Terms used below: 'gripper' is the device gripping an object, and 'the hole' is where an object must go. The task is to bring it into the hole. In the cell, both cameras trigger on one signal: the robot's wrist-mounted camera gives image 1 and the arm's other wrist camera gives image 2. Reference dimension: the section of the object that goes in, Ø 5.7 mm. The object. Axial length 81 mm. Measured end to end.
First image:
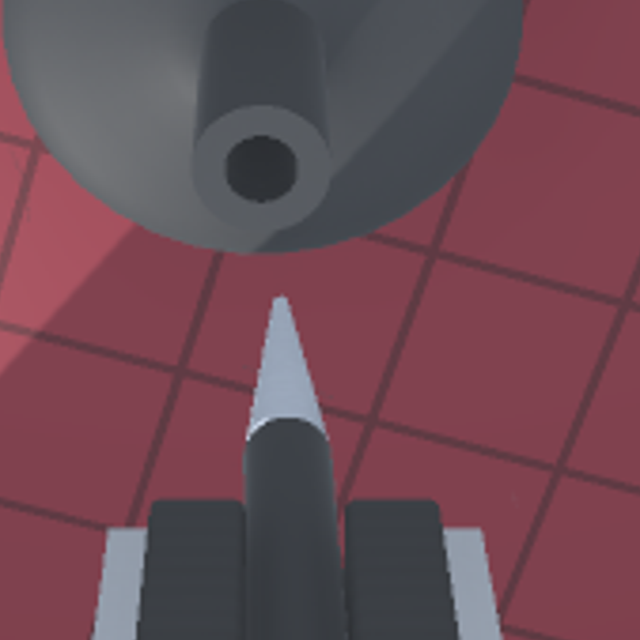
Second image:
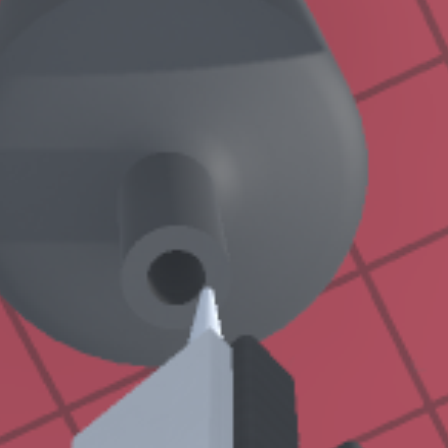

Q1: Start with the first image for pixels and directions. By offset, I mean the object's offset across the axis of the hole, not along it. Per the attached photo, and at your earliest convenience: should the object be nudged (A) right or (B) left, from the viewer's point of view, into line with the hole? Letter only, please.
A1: B

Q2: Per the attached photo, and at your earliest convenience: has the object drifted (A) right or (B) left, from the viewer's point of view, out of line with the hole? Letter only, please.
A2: A

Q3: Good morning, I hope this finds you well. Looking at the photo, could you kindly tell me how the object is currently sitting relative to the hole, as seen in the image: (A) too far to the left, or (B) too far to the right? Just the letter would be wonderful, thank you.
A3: B

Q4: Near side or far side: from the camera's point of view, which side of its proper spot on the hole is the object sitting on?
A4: Far side

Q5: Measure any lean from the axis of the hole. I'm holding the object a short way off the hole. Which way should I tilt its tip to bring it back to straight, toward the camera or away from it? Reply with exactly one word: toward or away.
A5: toward

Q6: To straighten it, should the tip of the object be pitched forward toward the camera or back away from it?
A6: The tip should be pitched forward toward the camera.
